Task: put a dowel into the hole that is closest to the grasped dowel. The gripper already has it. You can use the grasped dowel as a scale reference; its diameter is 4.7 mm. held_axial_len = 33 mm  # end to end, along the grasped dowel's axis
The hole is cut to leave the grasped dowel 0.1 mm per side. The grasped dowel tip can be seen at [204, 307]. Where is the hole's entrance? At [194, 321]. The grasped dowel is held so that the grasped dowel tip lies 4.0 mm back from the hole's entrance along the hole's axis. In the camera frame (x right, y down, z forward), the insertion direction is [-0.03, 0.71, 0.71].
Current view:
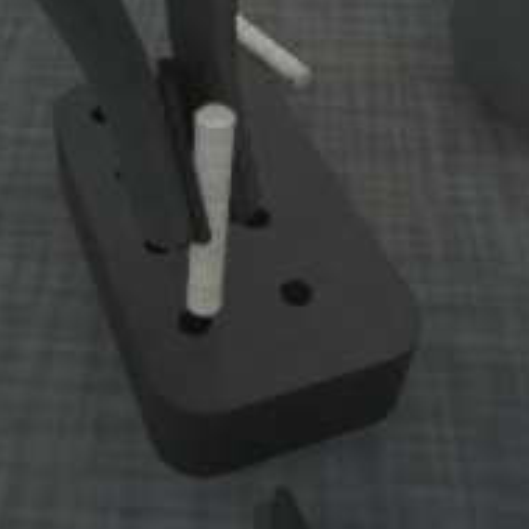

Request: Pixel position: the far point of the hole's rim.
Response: [195, 308]
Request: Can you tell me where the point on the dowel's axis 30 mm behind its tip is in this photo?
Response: [214, 132]
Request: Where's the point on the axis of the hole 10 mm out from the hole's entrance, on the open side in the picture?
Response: [195, 278]
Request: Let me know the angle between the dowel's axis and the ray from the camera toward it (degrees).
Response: 44°
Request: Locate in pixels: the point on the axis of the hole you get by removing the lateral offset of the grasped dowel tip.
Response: [195, 305]
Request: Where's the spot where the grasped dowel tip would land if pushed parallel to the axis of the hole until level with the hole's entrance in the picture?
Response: [203, 323]
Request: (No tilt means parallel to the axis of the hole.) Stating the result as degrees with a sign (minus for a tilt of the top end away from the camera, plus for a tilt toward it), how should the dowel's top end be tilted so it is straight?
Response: +6°
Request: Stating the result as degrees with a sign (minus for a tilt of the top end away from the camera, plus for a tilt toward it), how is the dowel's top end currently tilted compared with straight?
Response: -6°
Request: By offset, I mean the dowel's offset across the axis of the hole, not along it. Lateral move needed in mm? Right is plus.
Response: -1 mm
